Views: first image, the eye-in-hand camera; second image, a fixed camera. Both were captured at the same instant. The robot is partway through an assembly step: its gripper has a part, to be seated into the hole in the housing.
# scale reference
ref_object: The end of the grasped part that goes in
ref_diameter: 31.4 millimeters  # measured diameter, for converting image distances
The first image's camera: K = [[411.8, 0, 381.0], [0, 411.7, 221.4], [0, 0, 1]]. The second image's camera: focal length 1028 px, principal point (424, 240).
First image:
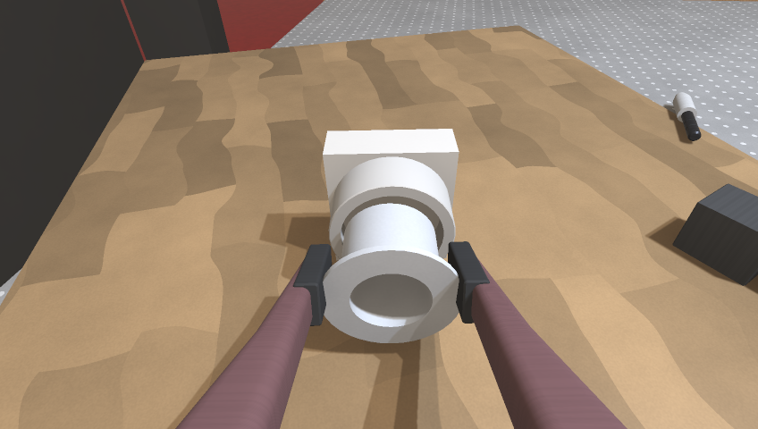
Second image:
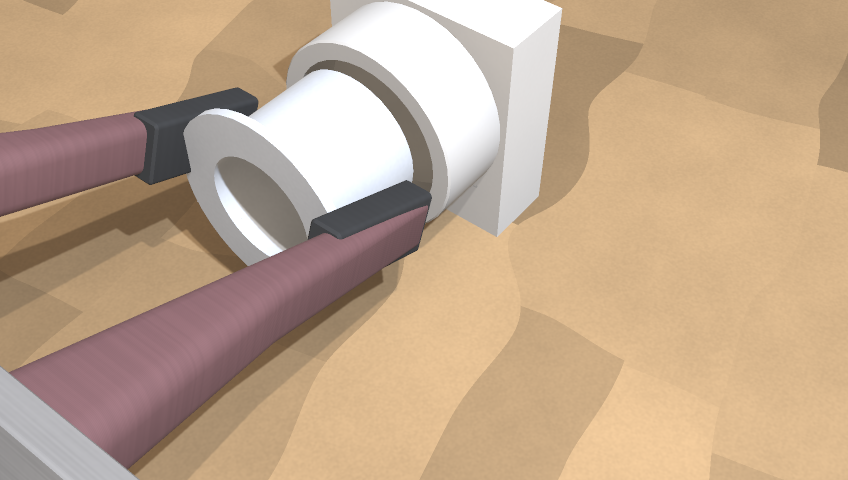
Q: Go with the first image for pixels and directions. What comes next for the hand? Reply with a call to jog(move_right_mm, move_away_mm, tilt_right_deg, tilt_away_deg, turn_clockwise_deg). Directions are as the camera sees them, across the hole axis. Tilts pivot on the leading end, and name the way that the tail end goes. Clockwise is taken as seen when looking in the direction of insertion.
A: jog(0.9, 1.1, 0, 0, 0)
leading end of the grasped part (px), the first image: (389, 239)
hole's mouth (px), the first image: (392, 237)
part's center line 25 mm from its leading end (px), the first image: (390, 296)
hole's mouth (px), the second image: (363, 138)
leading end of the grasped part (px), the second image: (353, 138)
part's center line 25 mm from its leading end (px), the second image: (267, 205)
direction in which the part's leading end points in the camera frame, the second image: [0.62, -0.57, 0.54]
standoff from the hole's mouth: 2 mm
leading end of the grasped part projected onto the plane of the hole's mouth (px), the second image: (360, 132)
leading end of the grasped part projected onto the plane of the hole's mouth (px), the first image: (389, 235)
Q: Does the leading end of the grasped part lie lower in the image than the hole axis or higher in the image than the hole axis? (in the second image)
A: higher
